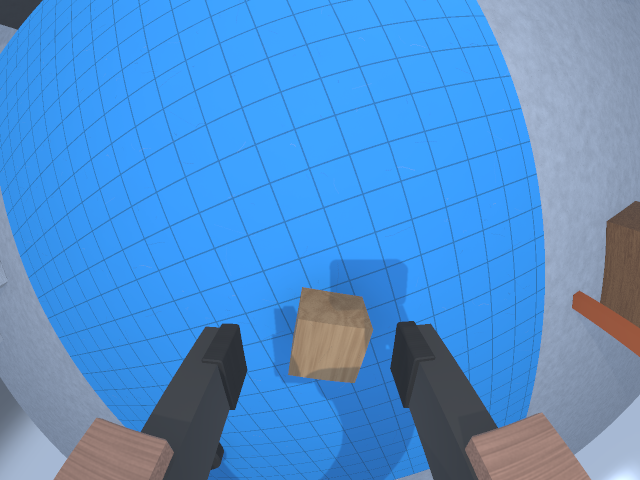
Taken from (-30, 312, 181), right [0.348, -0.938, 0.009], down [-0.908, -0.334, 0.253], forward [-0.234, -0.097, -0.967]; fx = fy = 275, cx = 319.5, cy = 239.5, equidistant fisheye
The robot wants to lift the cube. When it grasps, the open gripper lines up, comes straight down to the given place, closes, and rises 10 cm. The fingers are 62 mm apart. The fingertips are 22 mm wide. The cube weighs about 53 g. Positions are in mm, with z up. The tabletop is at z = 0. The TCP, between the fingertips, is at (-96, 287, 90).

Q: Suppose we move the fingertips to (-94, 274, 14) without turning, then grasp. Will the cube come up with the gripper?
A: No.

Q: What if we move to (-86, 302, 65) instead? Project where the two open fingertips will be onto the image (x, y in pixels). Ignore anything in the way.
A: (230, 292) and (361, 291)

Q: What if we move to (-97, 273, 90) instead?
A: (273, 362) and (417, 356)

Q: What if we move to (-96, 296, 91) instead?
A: (223, 344) and (375, 344)

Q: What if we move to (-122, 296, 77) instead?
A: (221, 364) and (345, 367)

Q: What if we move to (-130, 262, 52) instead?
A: (285, 366) and (387, 362)

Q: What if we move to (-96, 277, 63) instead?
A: (274, 323) and (397, 320)
